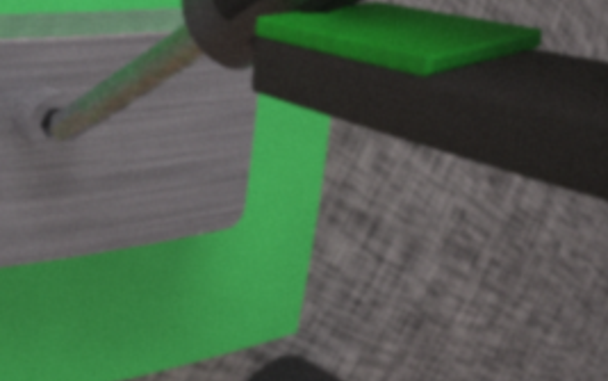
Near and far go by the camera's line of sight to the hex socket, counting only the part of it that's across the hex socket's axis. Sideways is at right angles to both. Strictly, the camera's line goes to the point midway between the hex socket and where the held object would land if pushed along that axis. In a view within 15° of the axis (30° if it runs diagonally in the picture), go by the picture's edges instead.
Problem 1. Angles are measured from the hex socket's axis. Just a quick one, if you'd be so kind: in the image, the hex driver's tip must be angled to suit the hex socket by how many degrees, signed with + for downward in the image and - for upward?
-33°
